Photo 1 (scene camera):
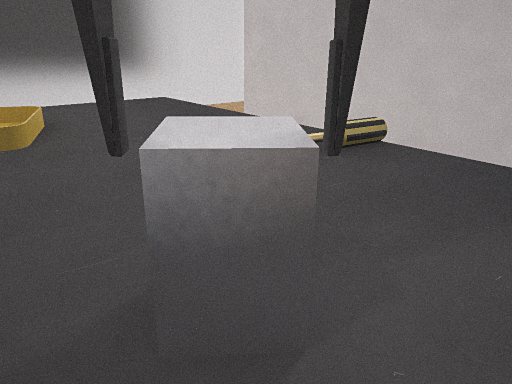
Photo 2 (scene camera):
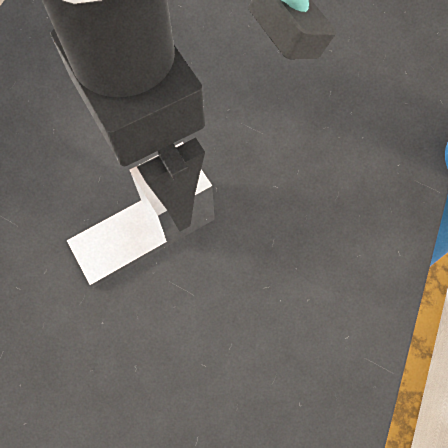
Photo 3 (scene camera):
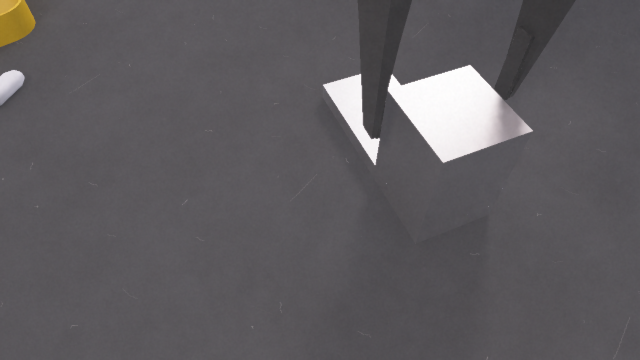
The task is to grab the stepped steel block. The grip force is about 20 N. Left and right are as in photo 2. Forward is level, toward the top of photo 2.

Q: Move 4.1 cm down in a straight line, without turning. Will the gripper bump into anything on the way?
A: No.
